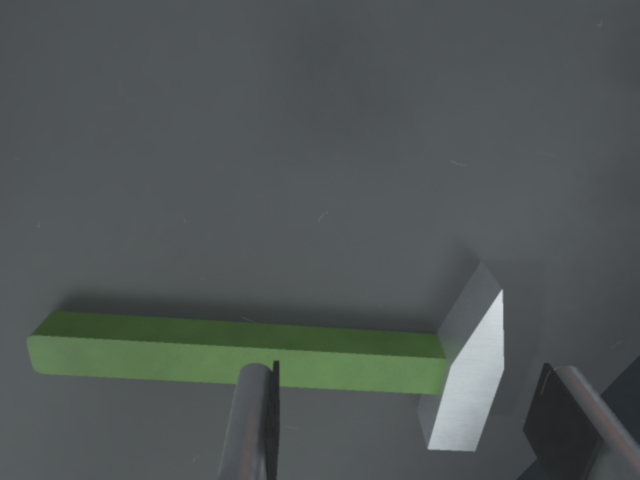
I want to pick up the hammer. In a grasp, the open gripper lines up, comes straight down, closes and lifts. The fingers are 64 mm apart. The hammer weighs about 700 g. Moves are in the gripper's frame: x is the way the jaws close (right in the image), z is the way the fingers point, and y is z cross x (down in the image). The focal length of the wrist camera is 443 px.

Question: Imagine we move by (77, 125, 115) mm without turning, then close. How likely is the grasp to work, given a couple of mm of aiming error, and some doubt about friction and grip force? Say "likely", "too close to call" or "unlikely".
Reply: likely

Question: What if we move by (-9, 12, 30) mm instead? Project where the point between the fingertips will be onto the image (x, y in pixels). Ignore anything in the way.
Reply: (357, 355)

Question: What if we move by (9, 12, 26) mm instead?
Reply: (415, 363)

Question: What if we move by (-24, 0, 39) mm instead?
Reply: (309, 307)
